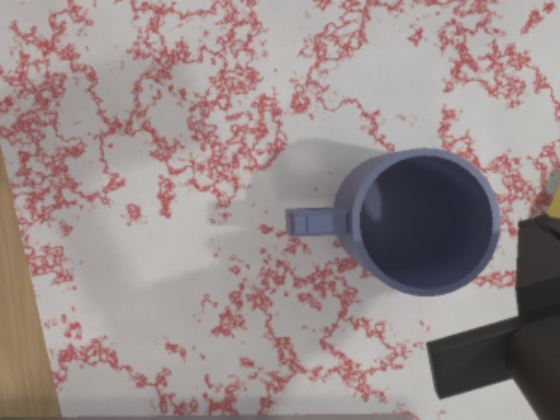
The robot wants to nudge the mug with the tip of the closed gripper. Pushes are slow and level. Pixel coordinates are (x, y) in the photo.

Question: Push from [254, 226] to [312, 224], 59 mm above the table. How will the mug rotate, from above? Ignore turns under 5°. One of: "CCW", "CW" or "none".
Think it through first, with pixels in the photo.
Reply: In the photo, it goes mostly right.
The center of mass is at [394, 217]. Projected to the push's height, it's at [404, 220].
The push's line passes through the center of mass.
Pushing right, through the center of mass, slides it with almost no turn.
Answer: none
